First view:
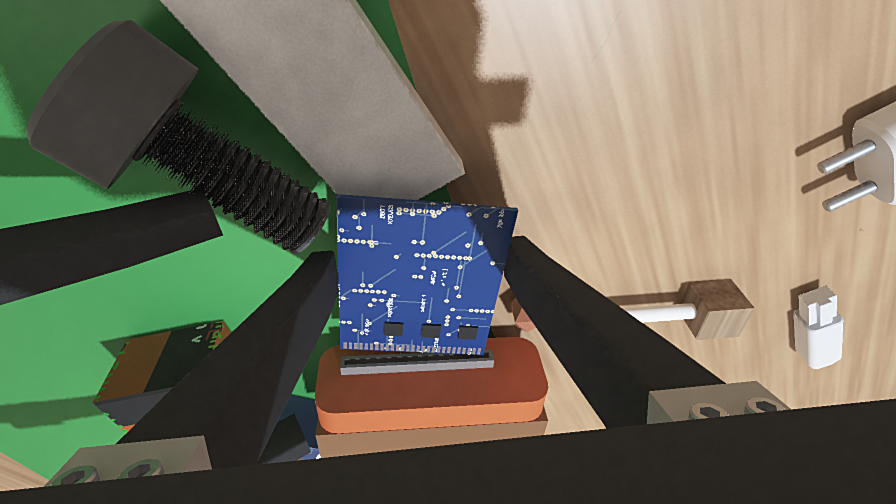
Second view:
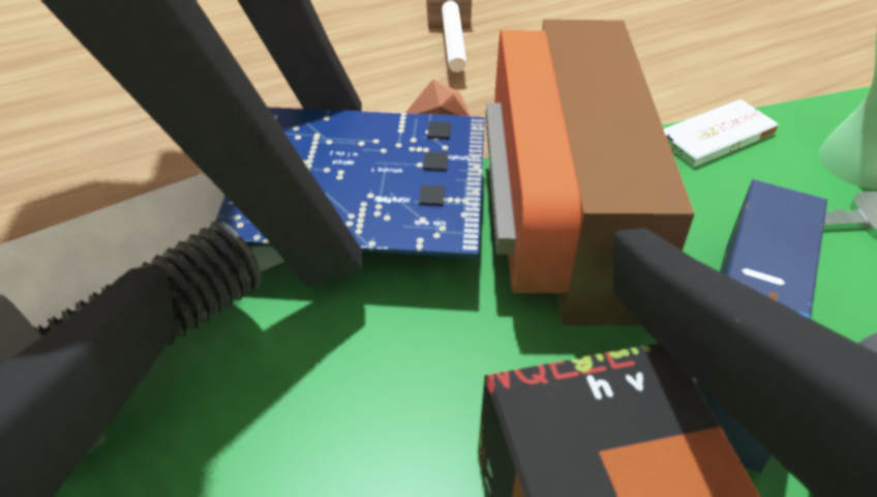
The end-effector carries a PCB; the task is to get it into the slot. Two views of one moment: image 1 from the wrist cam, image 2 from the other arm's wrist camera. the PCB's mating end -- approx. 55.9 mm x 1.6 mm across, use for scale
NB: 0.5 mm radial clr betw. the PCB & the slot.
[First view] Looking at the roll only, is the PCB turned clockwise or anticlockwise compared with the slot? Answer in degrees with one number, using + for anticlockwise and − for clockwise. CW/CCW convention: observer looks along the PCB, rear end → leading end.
-3
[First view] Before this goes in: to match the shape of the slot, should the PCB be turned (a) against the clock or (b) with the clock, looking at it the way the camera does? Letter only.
a
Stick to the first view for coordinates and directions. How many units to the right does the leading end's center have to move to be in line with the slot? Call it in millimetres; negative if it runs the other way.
2.1
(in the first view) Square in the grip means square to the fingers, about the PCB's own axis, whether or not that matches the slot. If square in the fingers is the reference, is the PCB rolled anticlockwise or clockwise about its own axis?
Clockwise
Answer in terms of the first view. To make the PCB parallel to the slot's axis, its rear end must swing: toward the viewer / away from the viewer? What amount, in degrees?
Toward, 1°
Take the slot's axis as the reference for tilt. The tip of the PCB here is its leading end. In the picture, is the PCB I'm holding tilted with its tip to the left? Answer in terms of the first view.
Yes
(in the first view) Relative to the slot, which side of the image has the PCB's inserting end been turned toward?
Left
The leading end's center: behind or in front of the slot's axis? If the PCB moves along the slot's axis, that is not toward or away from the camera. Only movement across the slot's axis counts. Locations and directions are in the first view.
Behind
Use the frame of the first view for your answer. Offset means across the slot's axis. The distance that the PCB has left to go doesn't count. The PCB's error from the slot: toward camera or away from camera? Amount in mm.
Away from camera, 1.9 mm.
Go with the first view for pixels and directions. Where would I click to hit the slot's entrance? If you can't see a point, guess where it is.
(418, 358)
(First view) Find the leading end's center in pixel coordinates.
(412, 350)
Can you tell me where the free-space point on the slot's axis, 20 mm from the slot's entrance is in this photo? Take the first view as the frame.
(418, 323)
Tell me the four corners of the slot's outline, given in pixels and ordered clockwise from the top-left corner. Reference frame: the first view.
(344, 359), (489, 352), (490, 357), (344, 364)
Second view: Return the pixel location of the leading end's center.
(481, 181)
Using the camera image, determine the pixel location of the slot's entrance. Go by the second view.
(491, 171)
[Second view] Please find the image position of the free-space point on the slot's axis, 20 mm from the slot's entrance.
(419, 170)
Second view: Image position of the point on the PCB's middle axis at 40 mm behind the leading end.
(339, 174)
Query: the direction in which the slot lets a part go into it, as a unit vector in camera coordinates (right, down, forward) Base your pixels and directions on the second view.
[1.00, 0.01, 0.02]
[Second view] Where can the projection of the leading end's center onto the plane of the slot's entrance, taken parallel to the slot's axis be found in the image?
(491, 181)
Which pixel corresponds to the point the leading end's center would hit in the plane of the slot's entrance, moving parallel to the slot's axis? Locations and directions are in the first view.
(412, 354)
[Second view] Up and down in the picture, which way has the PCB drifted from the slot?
Down
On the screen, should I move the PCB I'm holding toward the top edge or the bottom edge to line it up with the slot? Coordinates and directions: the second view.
top
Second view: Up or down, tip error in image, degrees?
Down 2°
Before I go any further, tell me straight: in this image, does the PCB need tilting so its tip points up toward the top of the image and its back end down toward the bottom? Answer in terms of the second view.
Yes
